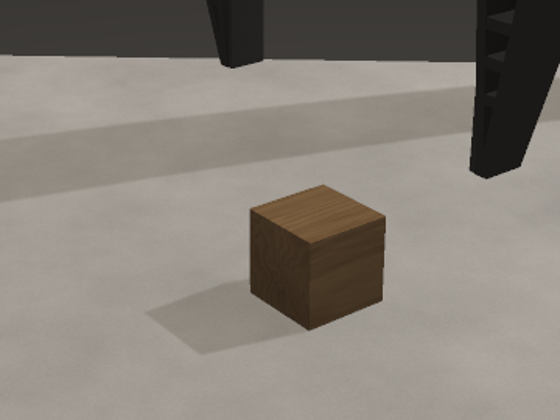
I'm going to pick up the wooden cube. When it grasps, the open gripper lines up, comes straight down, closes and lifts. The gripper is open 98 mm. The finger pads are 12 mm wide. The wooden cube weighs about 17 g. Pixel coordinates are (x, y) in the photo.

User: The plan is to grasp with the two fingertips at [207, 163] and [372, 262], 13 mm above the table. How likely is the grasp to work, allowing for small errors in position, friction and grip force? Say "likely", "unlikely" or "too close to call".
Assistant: unlikely
